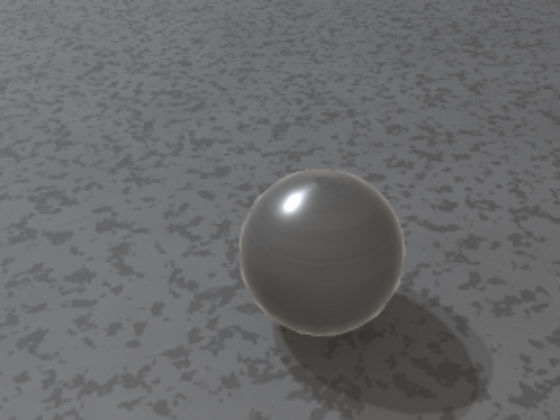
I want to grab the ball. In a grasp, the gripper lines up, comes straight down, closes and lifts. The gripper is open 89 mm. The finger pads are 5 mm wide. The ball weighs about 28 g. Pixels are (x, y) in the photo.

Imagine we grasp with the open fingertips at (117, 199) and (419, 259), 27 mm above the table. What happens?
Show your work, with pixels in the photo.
Way in: clear.
The fingers overlap it by 18 mm from their tips.
Width at the pads: 42 mm
Once gripped, the pads press on it about 10° from head-on.
Weight: about 28 g
Center of mass: (321, 251), 1 mm horizontally from the middle of where it's gripped
The pads can hold that.
Answer: It's held firmly, and lifts cleanly.
